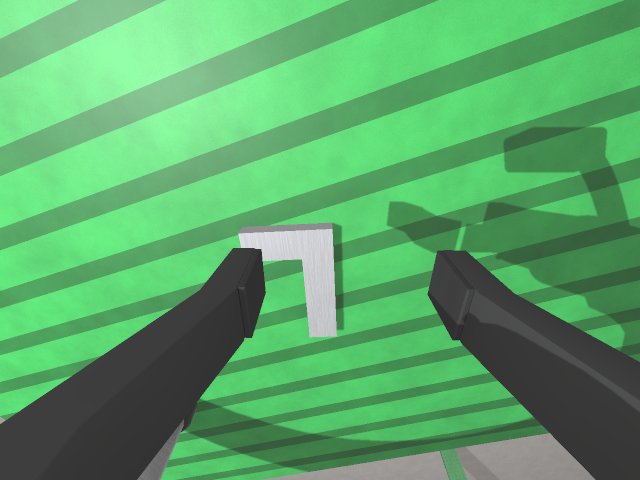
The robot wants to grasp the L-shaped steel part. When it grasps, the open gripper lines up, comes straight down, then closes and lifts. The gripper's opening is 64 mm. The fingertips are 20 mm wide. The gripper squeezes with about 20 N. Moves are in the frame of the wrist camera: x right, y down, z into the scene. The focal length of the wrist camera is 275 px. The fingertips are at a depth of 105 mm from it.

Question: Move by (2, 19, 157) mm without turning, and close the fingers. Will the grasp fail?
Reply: No

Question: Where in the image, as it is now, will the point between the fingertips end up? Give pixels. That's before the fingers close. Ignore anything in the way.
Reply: (333, 273)

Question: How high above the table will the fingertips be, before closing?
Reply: 6 mm
